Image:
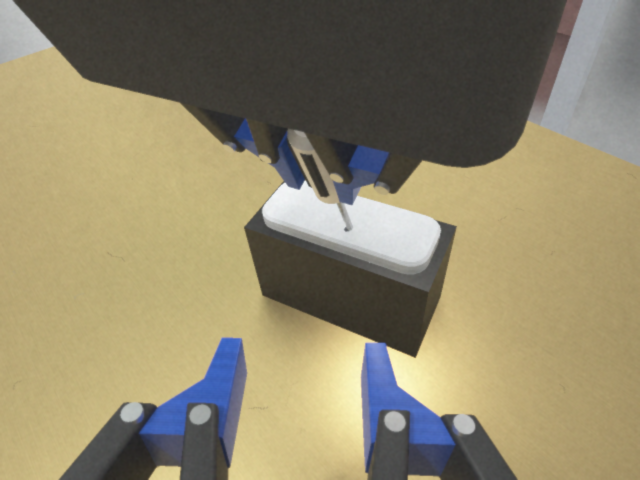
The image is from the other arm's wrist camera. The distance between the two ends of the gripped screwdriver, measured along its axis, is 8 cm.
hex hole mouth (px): (347, 229)
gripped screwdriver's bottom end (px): (350, 227)
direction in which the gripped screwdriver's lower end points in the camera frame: [0.23, 0.39, 0.89]
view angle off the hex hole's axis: 44°
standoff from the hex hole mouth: 1.5 mm
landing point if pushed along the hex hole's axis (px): (350, 230)
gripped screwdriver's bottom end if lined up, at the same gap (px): (347, 227)

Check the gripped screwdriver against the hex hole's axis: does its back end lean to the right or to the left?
left

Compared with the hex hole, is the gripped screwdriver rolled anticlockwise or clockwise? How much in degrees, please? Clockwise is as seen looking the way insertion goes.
Can't tell exactly from this view: probably between 7° clockwise and 42° anticlockwise. A closer look or another angle would help.

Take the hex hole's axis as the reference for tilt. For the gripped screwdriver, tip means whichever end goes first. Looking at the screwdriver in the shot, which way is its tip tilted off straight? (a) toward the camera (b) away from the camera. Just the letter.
b

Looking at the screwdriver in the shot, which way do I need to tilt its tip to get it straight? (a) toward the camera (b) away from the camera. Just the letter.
a

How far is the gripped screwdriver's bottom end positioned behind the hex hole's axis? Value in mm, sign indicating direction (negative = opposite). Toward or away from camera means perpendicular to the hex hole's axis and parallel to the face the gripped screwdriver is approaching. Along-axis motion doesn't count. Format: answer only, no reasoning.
-0.7

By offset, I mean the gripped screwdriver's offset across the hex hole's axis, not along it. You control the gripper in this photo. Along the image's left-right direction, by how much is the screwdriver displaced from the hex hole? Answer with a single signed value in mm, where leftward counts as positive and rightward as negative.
-1.3 mm

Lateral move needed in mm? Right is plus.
-1.3 mm
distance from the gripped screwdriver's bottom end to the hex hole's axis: 1.5 mm
